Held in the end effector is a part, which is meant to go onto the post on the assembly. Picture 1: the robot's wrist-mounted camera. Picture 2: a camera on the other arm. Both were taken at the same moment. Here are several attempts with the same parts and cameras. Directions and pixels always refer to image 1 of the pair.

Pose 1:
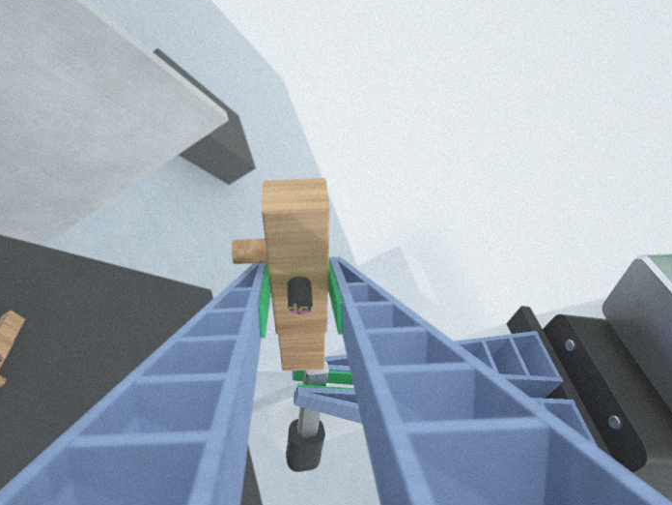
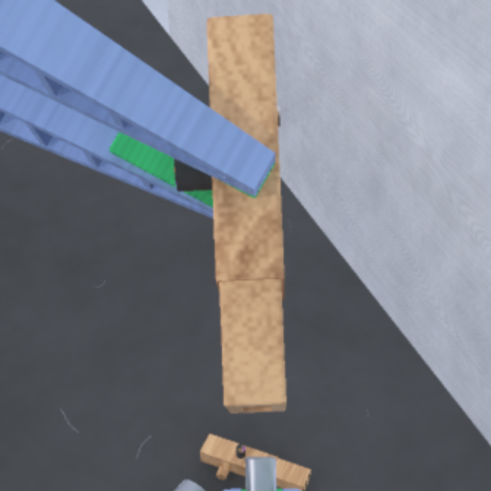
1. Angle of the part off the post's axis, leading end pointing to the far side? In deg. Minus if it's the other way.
2
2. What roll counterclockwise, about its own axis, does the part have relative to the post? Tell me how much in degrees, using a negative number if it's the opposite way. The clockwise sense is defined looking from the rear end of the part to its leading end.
-7
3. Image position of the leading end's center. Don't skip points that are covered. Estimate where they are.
(302, 355)
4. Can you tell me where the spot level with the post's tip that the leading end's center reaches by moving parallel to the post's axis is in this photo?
(301, 369)

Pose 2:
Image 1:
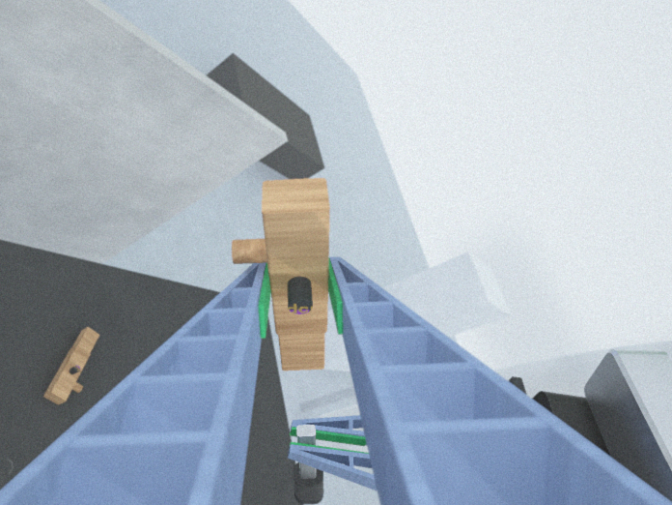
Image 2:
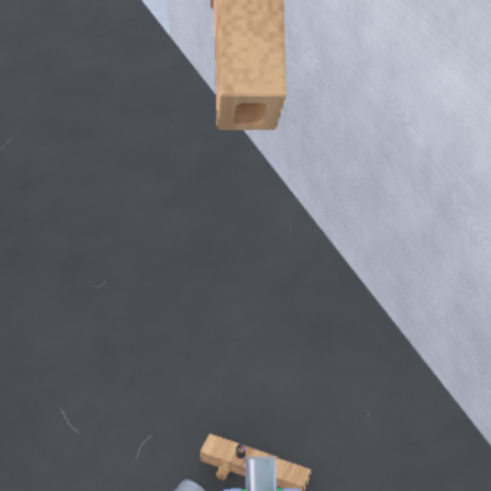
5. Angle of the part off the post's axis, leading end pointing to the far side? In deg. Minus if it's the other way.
0
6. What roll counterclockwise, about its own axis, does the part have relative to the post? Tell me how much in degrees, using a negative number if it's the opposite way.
0
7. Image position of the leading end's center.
(302, 355)
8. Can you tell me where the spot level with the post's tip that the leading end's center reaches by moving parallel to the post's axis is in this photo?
(306, 430)

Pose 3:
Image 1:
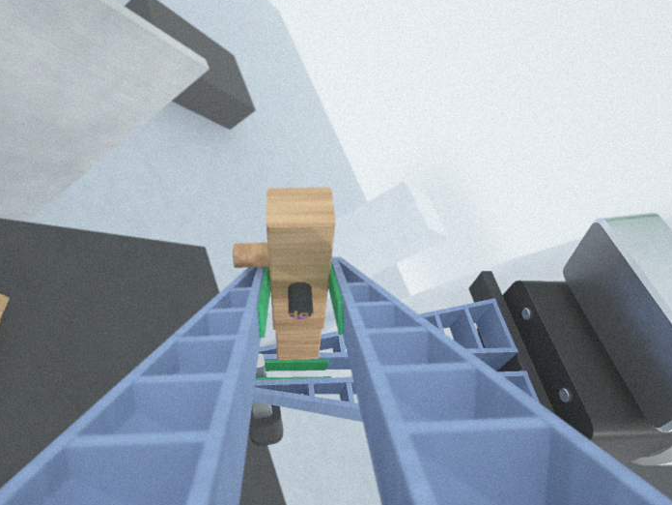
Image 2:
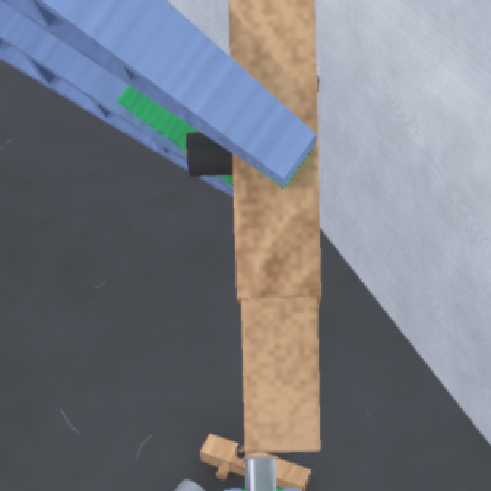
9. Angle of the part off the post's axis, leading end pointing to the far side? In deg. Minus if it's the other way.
0
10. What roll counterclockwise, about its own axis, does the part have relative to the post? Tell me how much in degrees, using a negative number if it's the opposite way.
-9
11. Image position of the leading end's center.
(297, 344)
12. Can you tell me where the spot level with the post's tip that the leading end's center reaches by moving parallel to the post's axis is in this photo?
(297, 347)
